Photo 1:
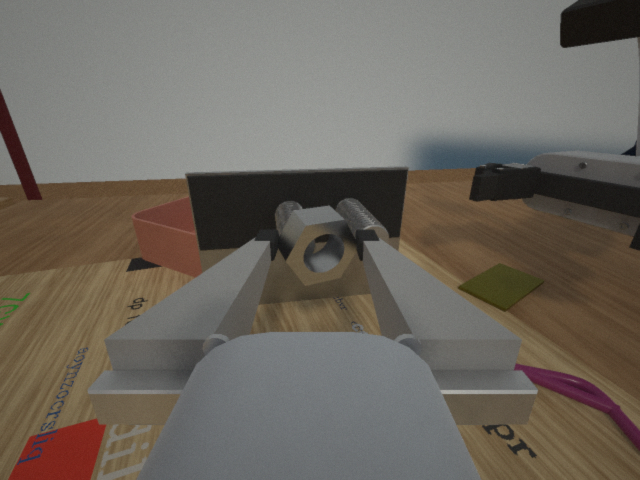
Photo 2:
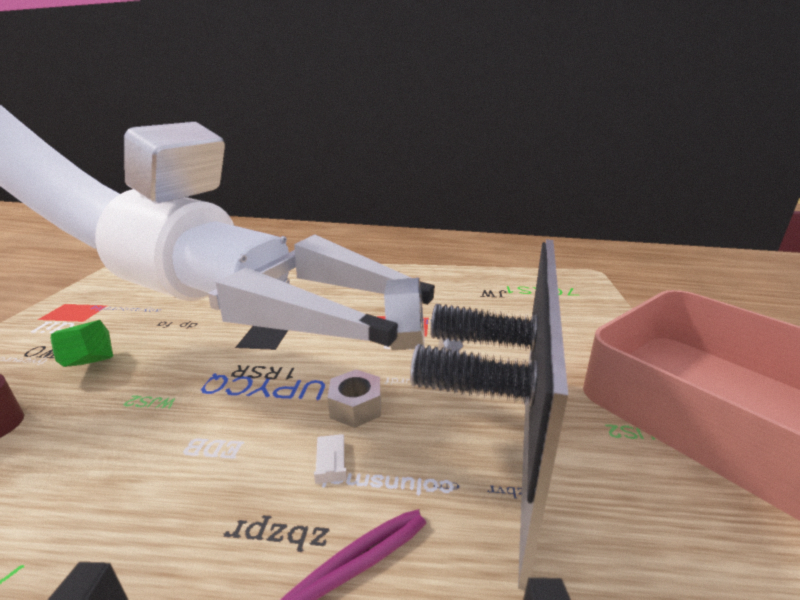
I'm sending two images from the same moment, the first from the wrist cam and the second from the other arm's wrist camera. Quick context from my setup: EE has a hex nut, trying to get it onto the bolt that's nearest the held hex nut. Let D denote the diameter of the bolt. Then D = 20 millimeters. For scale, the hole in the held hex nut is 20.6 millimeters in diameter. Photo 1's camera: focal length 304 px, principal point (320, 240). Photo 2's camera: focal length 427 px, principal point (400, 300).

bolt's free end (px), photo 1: (297, 246)
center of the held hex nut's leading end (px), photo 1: (310, 237)
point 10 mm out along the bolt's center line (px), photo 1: (300, 255)
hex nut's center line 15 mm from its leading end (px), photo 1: (322, 251)
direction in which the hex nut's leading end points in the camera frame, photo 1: [-0.39, -0.46, 0.80]
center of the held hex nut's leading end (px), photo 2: (421, 312)
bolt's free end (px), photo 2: (434, 320)
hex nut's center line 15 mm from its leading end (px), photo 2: (393, 314)
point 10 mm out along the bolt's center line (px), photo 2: (415, 318)
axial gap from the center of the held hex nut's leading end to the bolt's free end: 5.3 mm
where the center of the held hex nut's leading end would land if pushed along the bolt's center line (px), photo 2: (431, 314)
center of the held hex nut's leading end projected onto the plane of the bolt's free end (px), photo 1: (309, 233)

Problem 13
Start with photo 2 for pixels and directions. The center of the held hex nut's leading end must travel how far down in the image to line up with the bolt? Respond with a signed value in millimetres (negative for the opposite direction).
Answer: 3.4

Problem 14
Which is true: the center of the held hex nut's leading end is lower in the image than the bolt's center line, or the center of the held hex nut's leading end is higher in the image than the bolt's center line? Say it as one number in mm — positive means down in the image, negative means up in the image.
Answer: -3.4

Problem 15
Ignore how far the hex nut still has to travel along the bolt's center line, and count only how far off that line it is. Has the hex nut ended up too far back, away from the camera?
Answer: No

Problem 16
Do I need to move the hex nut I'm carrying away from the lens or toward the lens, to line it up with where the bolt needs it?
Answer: I need to move it away from the lens.

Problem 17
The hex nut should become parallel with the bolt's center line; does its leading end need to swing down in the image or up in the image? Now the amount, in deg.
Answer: down, 11°

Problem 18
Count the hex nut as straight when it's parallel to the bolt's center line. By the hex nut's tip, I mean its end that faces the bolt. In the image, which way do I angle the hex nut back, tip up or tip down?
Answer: Tip down

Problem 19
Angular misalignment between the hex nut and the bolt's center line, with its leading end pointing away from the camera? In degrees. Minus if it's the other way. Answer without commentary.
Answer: 9
